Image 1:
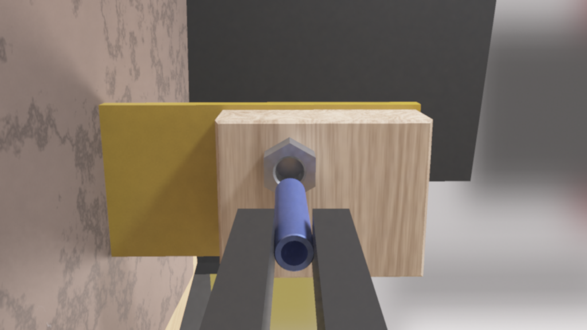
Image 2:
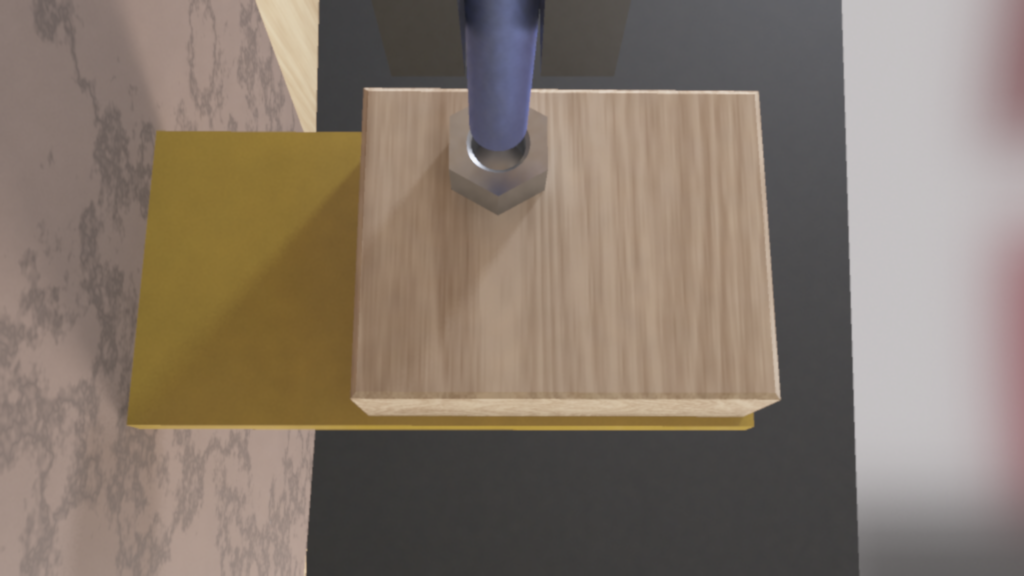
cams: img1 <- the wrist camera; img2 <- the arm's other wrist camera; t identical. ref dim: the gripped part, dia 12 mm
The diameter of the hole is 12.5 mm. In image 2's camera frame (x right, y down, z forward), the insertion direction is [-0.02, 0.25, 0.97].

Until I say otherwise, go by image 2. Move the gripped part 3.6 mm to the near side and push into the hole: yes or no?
No. That move goes the wrong way. Move the gripped part 3.6 mm to the far side. Then slide it straight in.
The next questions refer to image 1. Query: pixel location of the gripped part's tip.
[290, 192]
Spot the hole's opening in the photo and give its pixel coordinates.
[289, 172]
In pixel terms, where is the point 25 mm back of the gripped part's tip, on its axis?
[291, 214]
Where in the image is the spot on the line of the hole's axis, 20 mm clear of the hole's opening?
[290, 185]
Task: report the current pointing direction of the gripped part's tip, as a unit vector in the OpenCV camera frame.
[-0.03, -0.25, 0.97]
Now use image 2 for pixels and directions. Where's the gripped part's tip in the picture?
[498, 123]
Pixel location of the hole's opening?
[498, 142]
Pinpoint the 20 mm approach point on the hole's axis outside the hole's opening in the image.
[499, 103]
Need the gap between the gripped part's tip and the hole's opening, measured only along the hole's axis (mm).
18.2
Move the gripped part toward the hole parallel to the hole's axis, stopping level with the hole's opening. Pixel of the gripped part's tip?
[497, 157]
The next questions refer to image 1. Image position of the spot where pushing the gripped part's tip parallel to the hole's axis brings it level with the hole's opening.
[289, 180]
